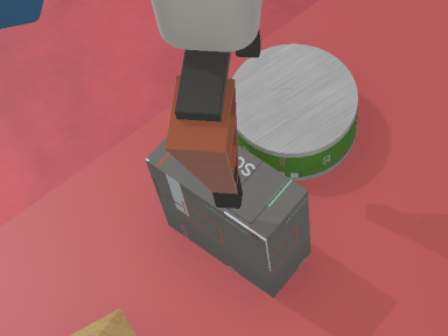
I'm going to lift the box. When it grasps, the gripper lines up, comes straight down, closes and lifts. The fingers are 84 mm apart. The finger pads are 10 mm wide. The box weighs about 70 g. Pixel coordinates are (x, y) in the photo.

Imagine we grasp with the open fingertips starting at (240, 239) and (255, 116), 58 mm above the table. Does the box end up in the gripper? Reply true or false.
false
